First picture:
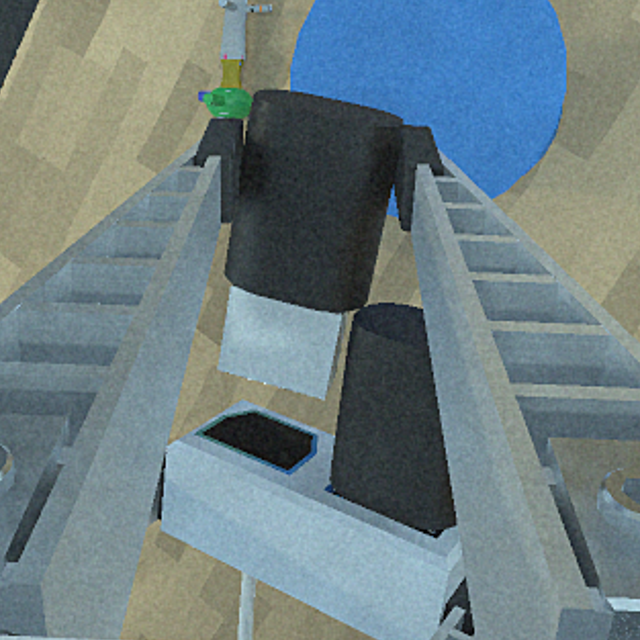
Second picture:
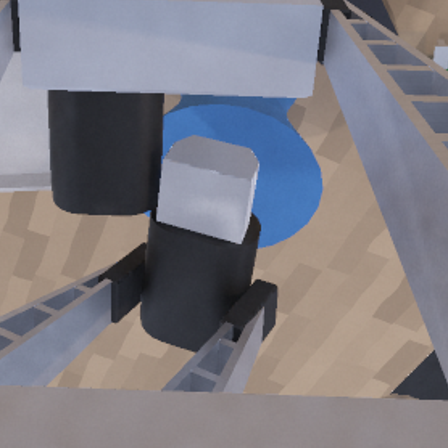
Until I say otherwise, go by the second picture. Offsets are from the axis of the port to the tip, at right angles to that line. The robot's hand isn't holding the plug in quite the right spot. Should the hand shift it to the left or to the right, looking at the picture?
It should shift it to the right.

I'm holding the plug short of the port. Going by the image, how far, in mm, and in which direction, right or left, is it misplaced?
4.5 mm, left

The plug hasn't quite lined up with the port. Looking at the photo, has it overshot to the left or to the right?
It has overshot to the left.

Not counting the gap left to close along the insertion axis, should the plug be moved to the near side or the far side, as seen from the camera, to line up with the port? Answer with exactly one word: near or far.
far

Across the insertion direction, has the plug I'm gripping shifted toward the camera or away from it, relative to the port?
It has shifted toward the camera.

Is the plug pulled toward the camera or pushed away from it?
pulled

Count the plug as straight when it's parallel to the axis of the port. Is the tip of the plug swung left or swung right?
It's swung right.
